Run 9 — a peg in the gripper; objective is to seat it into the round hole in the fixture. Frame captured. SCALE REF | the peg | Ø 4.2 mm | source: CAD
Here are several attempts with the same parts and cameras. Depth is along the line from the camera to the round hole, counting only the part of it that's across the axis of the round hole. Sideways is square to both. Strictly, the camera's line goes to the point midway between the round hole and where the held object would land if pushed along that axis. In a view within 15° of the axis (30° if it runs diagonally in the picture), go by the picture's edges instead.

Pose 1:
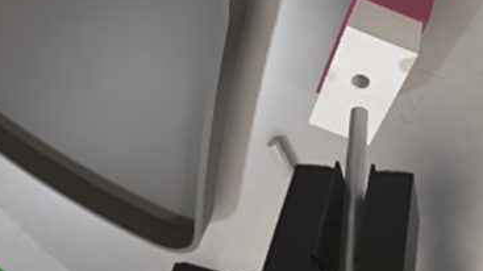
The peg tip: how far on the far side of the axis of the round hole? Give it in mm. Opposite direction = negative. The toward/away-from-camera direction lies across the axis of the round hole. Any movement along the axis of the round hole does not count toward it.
-1.8
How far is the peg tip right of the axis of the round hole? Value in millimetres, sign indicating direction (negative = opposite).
1.6
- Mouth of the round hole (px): (360,82)
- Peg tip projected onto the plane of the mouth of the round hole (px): (368,78)

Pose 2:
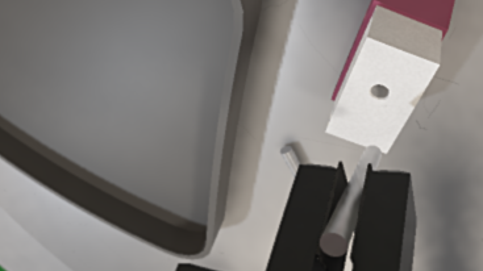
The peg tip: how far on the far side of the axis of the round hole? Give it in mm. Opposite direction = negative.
8.3
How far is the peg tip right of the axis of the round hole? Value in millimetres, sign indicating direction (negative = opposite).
1.4
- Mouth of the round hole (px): (379,92)
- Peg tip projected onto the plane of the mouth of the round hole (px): (380,116)

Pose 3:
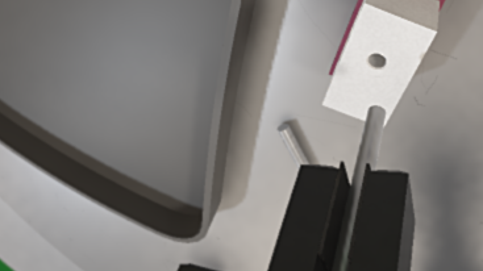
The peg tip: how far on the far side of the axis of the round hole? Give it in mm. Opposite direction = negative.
2.8
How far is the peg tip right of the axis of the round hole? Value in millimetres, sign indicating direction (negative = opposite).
2.6
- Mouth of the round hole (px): (376,61)
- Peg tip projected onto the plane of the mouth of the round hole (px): (385,72)

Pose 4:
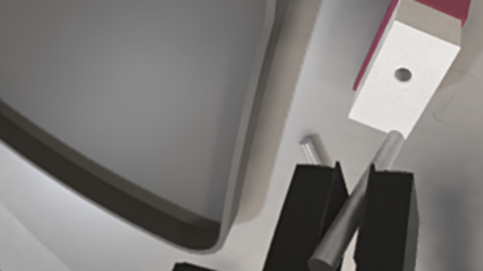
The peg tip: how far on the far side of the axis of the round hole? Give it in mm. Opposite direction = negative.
3.0
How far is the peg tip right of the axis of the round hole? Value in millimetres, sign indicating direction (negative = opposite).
0.8
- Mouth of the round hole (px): (403,75)
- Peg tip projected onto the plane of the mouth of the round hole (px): (404,85)

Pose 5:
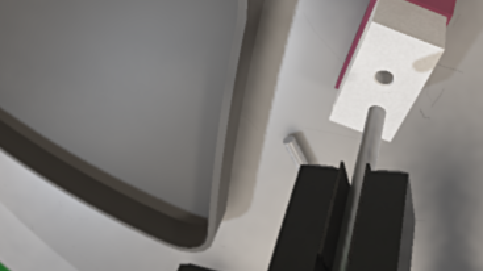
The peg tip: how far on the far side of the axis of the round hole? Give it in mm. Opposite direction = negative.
0.0
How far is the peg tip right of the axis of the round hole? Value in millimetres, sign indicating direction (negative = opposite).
0.0
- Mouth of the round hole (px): (384,78)
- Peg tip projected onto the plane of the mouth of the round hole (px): (384,78)

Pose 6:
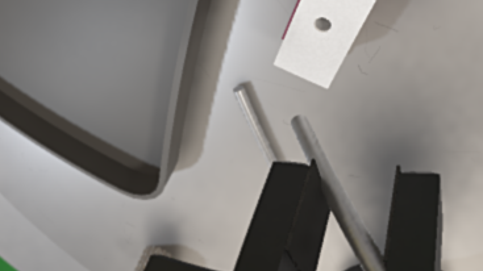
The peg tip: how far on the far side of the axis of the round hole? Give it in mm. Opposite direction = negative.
4.9
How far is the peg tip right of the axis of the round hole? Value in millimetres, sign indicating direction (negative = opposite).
2.4
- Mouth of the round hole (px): (322,25)
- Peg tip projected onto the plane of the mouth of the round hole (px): (326,41)

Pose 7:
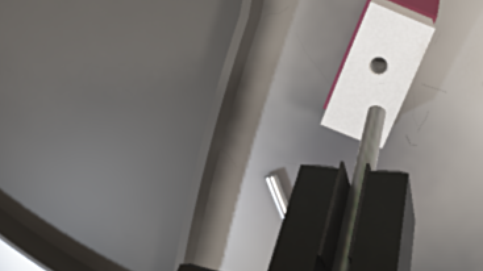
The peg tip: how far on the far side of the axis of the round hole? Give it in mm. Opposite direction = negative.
5.3
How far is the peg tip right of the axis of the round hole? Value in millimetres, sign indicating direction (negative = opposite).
1.1
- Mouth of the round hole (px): (378,66)
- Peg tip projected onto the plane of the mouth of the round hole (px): (380,86)

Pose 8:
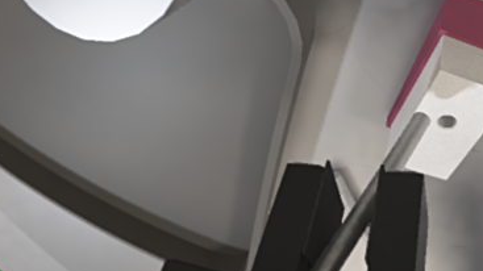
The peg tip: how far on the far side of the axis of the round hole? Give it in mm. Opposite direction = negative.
-7.1
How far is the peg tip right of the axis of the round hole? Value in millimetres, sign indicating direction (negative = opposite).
-5.7
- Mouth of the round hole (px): (447,122)
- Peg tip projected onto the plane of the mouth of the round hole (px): (424,99)
